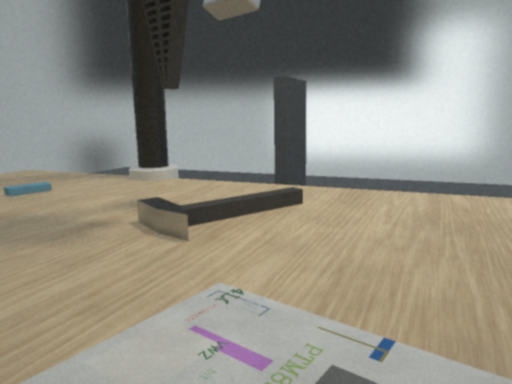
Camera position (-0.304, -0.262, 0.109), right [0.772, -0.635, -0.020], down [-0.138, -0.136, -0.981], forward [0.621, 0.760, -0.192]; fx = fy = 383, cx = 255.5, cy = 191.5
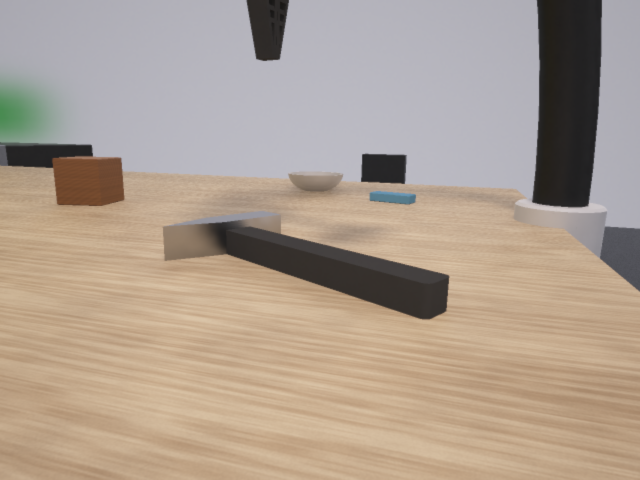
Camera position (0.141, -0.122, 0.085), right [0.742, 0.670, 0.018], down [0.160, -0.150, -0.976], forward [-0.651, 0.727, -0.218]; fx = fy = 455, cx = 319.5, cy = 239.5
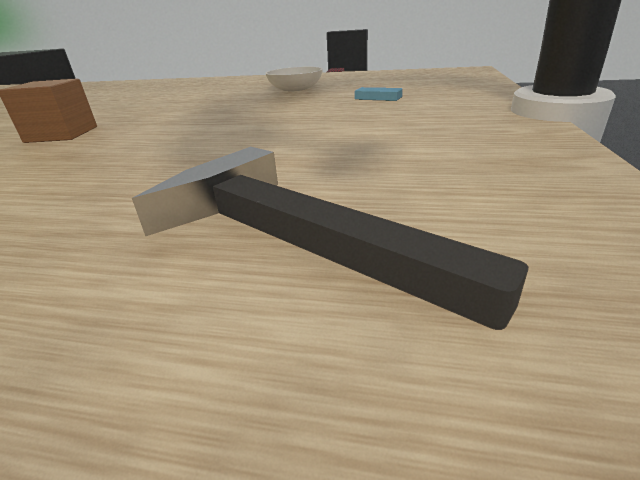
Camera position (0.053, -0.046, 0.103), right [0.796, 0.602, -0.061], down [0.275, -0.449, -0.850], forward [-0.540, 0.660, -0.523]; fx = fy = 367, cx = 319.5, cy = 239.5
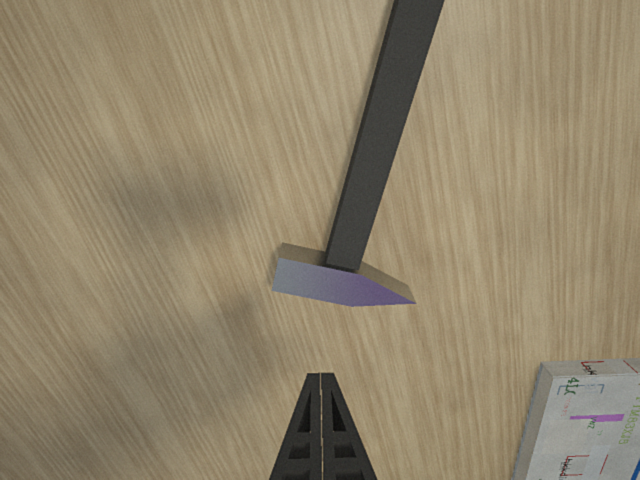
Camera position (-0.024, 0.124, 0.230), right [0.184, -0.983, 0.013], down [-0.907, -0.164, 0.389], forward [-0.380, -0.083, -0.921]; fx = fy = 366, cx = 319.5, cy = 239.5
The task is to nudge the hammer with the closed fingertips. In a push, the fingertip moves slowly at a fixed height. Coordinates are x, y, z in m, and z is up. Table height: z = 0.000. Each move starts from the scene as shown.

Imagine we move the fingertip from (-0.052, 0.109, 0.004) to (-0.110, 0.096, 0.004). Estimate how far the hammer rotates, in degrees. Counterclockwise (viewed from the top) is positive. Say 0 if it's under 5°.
-14

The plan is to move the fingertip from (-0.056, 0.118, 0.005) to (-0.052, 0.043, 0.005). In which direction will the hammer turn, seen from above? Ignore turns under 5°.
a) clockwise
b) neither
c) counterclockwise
a

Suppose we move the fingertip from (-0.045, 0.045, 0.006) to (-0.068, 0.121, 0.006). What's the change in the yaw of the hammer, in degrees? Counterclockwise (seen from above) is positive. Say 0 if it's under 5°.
40

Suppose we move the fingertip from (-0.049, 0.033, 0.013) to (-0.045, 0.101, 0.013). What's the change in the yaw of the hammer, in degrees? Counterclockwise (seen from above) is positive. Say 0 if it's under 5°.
21

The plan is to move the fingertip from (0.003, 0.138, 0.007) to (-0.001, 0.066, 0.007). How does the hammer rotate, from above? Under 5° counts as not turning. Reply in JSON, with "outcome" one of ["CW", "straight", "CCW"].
{"outcome": "CW"}

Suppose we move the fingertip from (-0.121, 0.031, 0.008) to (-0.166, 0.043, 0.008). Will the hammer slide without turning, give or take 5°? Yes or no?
No

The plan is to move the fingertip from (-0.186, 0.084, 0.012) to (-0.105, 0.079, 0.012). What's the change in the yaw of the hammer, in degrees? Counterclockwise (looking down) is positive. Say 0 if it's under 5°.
28

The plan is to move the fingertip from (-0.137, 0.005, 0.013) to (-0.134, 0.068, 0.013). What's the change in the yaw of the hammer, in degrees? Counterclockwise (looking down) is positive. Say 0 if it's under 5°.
-9
